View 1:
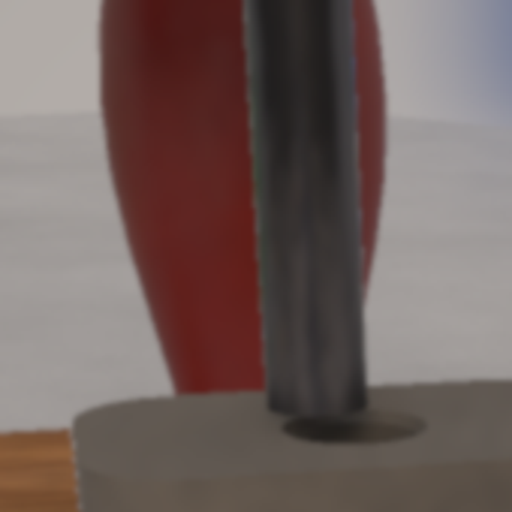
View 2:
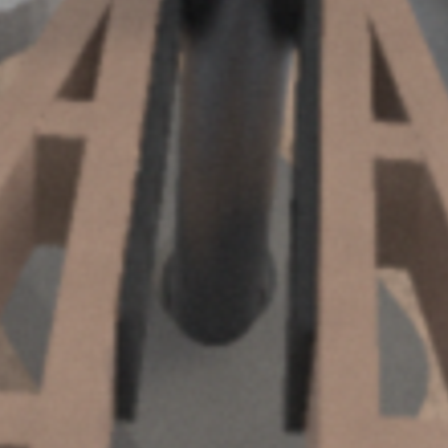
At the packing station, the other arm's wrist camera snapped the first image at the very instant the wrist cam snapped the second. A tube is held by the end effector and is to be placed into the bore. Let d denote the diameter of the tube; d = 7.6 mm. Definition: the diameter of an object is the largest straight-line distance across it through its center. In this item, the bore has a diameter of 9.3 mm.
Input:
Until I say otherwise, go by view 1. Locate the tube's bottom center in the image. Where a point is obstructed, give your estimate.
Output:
[317, 406]

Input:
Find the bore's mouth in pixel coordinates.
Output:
[355, 426]

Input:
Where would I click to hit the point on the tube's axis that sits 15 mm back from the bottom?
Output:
[307, 203]

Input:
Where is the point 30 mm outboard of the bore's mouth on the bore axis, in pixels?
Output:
[338, 7]

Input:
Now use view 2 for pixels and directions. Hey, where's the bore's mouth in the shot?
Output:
[214, 275]

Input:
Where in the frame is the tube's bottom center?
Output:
[215, 303]

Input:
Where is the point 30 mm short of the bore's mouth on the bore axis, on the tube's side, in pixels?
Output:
[241, 104]

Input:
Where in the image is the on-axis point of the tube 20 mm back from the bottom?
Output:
[224, 200]

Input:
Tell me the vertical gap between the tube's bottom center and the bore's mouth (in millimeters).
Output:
1.3

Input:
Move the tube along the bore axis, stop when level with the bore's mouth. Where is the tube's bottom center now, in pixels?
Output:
[214, 309]

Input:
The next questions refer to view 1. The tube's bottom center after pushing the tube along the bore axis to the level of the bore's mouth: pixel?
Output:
[318, 422]

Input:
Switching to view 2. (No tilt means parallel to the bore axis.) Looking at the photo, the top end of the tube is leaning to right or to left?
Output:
left

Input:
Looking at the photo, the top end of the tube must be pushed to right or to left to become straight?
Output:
right

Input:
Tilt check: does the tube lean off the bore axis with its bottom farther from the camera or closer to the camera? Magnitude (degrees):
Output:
1.3° farther

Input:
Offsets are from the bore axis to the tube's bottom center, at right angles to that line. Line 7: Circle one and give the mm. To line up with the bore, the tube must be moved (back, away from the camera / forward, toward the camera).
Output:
Back, away from the camera, 3.1 mm

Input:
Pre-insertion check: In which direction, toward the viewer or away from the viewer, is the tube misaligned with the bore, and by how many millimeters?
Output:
Toward the viewer, 3.1 mm

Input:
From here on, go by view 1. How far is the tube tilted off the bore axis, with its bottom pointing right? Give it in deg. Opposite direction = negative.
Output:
+0.1

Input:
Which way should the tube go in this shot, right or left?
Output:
It should go right.

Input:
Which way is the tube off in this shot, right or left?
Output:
It's off to the left.
